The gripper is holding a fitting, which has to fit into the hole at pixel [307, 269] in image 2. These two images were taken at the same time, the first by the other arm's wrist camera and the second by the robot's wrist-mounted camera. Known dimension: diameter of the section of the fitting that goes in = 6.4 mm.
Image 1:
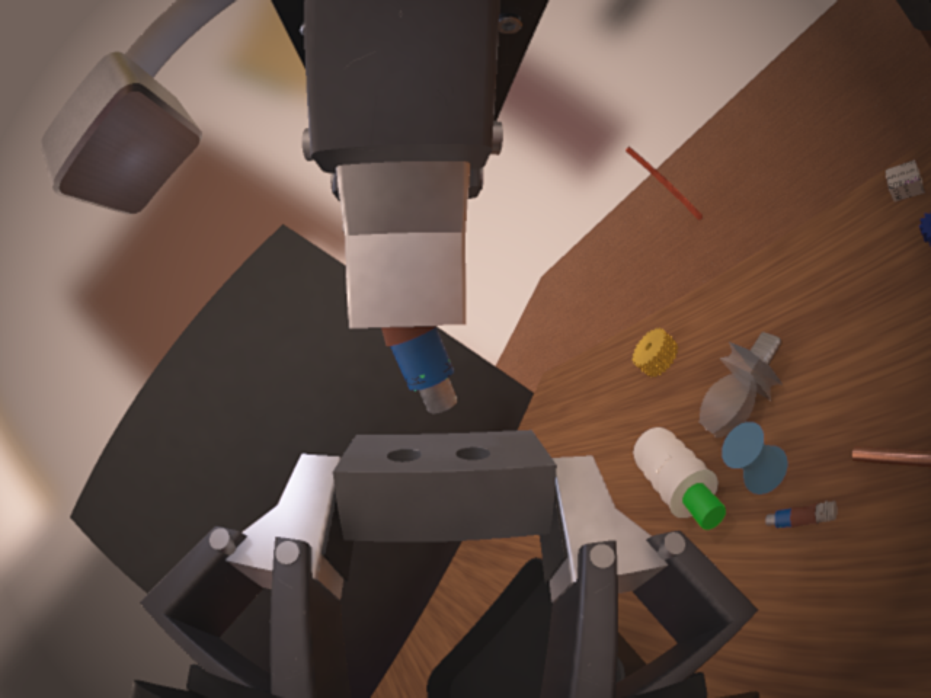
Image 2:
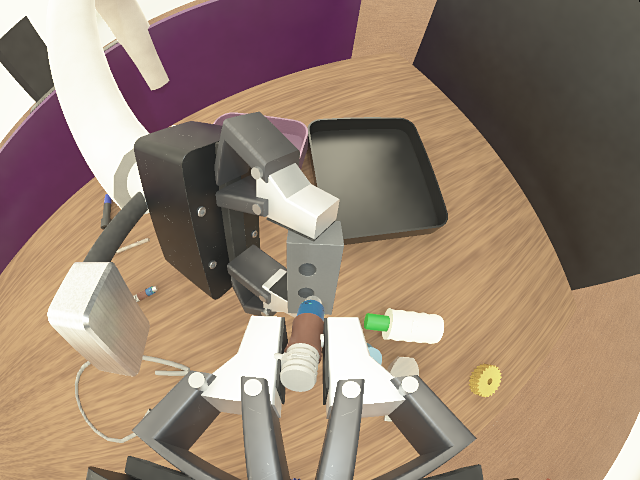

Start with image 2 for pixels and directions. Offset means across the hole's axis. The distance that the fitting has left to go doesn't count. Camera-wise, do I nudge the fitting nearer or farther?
nearer

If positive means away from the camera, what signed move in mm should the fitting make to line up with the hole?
-8.3 mm

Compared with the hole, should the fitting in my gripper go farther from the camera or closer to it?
It should go closer to the camera.

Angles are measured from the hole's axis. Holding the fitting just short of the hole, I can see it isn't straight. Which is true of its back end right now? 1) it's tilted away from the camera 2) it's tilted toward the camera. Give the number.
2

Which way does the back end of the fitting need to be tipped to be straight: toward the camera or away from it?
The back end needs to be tipped away from the camera.

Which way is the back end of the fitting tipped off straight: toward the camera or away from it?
The back end is tipped toward the camera.

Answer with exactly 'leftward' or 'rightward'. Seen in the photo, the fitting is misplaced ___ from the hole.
rightward

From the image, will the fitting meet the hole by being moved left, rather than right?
Yes

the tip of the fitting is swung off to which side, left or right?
right

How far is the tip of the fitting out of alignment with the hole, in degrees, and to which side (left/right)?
6 degrees, right
